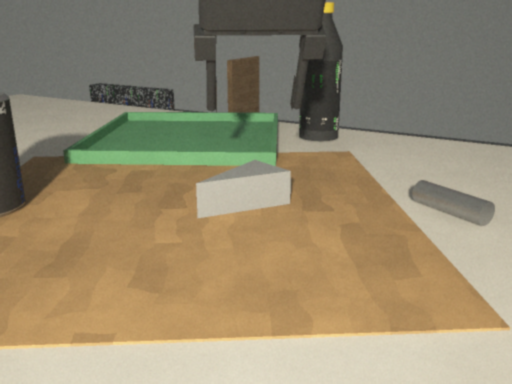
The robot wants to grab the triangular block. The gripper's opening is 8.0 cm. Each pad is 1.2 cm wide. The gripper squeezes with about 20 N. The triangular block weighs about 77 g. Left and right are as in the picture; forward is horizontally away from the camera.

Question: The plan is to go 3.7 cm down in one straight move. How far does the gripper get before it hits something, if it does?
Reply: All the way
